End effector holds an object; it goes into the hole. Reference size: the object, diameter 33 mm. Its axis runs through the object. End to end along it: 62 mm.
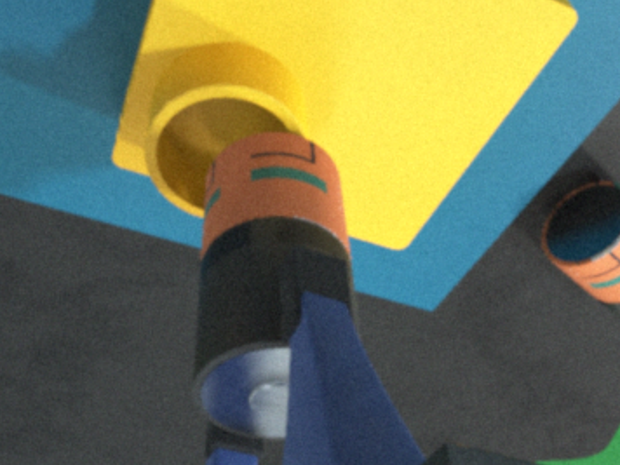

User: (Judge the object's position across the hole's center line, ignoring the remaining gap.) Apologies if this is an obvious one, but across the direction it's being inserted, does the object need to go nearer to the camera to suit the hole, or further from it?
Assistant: nearer

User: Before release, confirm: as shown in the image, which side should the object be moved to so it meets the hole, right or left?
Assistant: Left
